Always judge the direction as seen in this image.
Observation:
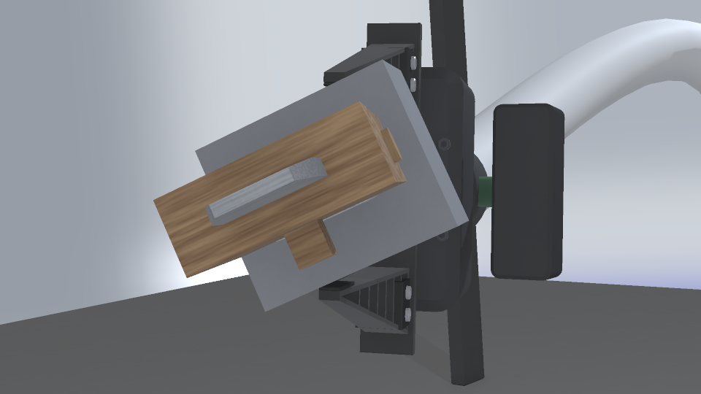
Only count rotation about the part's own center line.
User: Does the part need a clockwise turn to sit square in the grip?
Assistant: yes
